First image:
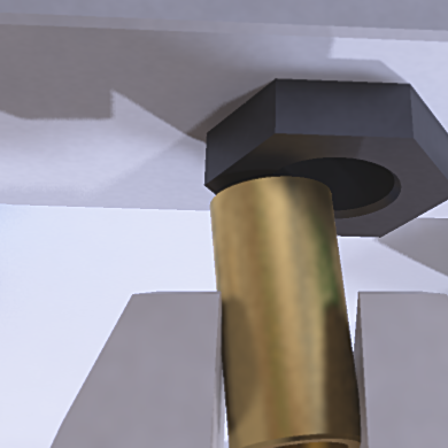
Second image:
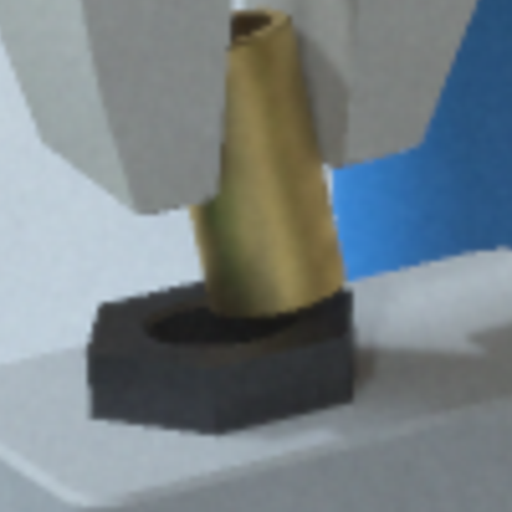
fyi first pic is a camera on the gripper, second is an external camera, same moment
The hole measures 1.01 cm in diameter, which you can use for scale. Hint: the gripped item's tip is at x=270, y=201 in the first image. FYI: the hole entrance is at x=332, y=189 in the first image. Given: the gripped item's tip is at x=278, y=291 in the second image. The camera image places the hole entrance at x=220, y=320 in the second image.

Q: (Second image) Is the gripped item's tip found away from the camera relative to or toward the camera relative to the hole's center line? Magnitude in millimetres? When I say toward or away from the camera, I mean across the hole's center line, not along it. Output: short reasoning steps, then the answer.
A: The second image: tip at x=278, y=291, hole at x=220, y=320
The first image: tip at x=270, y=201, hole at x=332, y=189
Let g be the gap along the axis, d the offset away from the second image's camera, and s the offset to the right in the second image
s ≈ 4.1 mm
In the second image it looks 1.6 mm out along the axis: 0.95 g + 0.31 d = 1.6
In the first image it looks -5.0 mm across the axis (right is positive): -0.53 d - 0.85 s = -5.0
Solving: g = 0.8 mm, d = 2.9 mm
So: away, 2.9 mm
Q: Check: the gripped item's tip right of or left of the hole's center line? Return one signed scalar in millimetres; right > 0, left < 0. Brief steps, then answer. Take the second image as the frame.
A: Tip at x=278, y=291, hole at x=220, y=320
Gap along the axis ≈ 0.8 mm
Pushed straight in, it lands at x=279, y=302
Its miss has a component of 59.4 px right
Scale that way ≈ 14.39 px/mm
Offset = 59.4 / 14.39 = 4.1 mm
So: 4.1
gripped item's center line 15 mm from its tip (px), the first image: x=291, y=392
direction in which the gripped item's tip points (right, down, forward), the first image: [-0.11, -0.85, 0.51]
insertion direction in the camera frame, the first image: [0.00, -0.81, 0.58]
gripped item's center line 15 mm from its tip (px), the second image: x=234, y=88
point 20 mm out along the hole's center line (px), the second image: x=199, y=41
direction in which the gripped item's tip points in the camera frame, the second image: [0.19, 0.96, 0.18]
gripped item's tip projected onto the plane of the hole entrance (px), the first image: x=270, y=191
